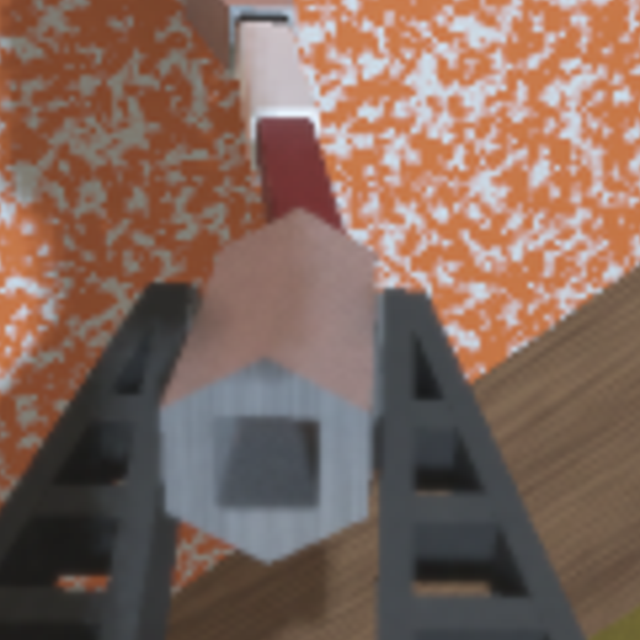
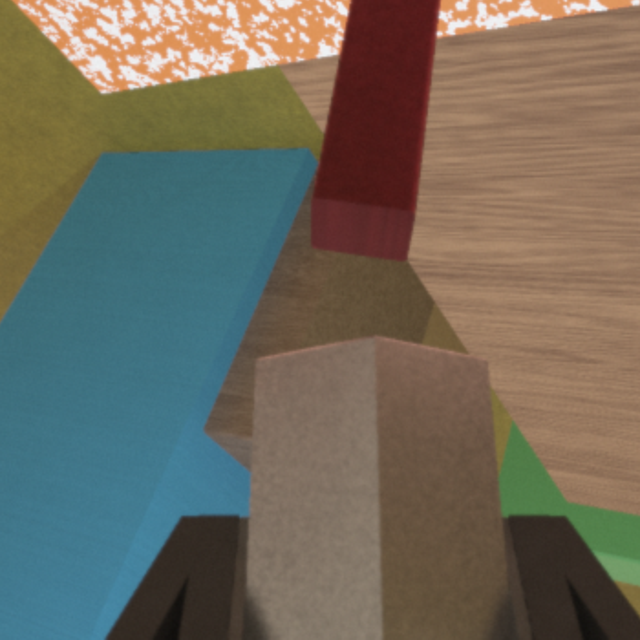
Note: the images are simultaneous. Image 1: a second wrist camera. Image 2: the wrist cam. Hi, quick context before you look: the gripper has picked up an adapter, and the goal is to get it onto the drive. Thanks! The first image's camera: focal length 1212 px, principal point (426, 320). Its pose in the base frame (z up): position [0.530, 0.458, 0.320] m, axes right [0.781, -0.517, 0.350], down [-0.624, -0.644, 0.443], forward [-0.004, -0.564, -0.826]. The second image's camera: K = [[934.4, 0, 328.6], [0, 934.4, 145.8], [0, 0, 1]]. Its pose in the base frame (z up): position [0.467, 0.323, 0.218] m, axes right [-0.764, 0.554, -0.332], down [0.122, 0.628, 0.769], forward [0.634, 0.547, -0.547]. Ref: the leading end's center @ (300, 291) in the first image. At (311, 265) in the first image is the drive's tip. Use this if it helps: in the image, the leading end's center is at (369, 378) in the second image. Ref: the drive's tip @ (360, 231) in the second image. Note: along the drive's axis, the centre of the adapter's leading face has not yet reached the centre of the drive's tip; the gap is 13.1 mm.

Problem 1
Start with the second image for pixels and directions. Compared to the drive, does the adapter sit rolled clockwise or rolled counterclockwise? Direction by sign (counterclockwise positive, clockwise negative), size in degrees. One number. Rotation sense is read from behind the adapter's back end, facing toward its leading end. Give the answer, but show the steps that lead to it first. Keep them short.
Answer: Across its leading end, its midline runs from (260, 378) to (478, 378)
Matched to the drive, that would run from (260, 377) to (478, 378)
So it's rolled about 1° counterclockwise
Answer: 1
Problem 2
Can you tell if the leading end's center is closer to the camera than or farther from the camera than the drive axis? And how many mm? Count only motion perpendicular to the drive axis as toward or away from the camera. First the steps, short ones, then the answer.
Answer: The second image: leading end at (369, 378), drive at (360, 231)
The first image: leading end at (300, 291), drive at (311, 265)
Let g be the gap along the axis, d the offset away from the second image's camera, and s the offset to the right in the second image
s ≈ 2.7 mm
In the second image it looks 12.5 mm out along the axis: 0.87 g + 0.5 d - 0.01 s = 12.5
In the first image it looks 2.8 mm out along the axis: 0.42 g - 0.88 d - 0.2 s = 2.8
Solving: g = 13.0 mm, d = 2.4 mm
Answer: 2.4 mm farther
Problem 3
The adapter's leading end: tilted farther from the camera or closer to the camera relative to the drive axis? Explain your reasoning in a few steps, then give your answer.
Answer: If it were straight, the adapter would be seen about 69° from end-on
It's seen about 72° from end-on
Its back end leans 72 - 69 = 3° farther from the camera, so its leading end points closer to the camera
Answer: closer
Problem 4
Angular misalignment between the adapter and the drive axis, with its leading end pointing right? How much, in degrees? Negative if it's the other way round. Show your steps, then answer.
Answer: Leading end at (369, 378)
10 mm back along its center line: (372, 498)
If it were straight, that would be at (353, 494)
The difference has a component of 19.1 px right
At about 12.3 px/mm, that's 19.1 / 12.3 = 1.6 mm
Its back end leans asin(1.6 / 10) = 9° that way, so its leading end points left
Answer: -9
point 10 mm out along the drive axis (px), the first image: (318, 297)
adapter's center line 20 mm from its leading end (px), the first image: (286, 359)
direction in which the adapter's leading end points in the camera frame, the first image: [-0.02, -0.40, 0.92]
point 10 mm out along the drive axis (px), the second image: (345, 329)
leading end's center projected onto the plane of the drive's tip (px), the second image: (386, 248)
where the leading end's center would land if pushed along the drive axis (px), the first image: (292, 248)
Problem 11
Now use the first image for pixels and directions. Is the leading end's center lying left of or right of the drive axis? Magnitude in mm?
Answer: 2.1 mm left
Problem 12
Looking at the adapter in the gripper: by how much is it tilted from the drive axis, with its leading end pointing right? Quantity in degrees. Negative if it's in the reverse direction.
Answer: 8
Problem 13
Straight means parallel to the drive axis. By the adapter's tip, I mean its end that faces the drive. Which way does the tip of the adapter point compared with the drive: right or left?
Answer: Right
